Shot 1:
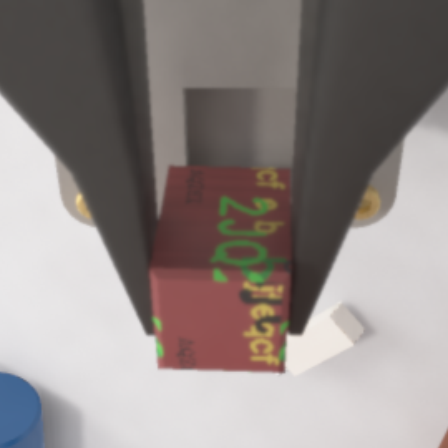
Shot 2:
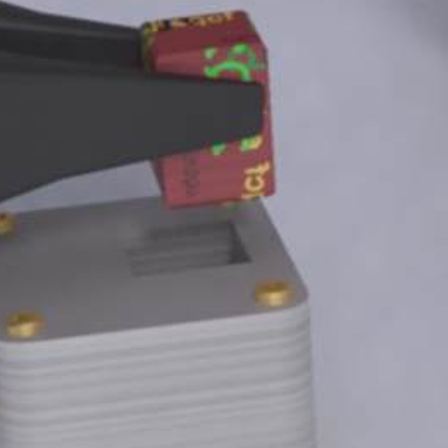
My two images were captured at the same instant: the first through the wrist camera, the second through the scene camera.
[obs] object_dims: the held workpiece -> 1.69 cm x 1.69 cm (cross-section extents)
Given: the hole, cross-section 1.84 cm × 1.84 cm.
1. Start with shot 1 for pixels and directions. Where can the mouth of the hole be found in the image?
(246, 144)

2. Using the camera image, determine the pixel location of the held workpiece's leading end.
(230, 214)

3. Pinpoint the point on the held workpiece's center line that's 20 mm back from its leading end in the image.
(222, 302)

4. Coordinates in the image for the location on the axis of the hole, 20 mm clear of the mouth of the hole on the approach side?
(248, 222)

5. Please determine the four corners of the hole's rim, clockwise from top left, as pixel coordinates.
(182, 87), (311, 87), (304, 196), (187, 196)

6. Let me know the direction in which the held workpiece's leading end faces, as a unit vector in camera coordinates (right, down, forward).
[0.05, -0.68, 0.73]

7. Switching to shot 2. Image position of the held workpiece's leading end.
(212, 183)

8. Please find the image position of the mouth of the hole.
(183, 247)

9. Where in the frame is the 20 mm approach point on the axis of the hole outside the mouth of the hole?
(174, 127)

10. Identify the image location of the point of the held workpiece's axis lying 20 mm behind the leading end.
(204, 63)

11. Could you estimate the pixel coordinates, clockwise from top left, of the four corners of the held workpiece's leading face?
(157, 171), (251, 159), (269, 196), (172, 209)

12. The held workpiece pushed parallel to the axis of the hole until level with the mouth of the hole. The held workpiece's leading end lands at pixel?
(217, 249)

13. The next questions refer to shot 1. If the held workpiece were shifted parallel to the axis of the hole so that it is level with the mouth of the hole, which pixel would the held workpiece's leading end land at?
(230, 172)

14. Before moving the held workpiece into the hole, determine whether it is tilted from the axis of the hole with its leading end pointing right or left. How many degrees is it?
right, 2.7°

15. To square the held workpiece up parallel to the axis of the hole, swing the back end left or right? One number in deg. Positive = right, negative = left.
2.7

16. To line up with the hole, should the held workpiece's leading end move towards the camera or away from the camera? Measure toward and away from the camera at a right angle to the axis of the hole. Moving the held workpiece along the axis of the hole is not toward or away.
towards

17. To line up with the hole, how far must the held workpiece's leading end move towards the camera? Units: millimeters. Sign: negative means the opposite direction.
5

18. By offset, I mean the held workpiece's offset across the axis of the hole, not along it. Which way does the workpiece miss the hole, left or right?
left

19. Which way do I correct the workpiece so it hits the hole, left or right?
right

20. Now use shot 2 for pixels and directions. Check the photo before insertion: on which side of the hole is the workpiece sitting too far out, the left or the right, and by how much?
The right, 5 mm

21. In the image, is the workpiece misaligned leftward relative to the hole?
No

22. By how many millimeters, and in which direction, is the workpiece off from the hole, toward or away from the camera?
2 mm toward the camera
